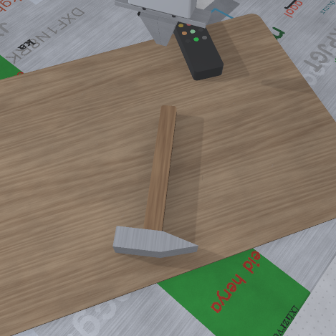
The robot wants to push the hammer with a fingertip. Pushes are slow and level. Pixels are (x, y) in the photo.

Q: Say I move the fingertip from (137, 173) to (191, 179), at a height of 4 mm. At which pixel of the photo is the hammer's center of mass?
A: (149, 233)

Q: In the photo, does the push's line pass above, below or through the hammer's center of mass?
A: Above it

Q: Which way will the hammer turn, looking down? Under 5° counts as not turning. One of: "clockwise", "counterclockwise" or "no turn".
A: clockwise
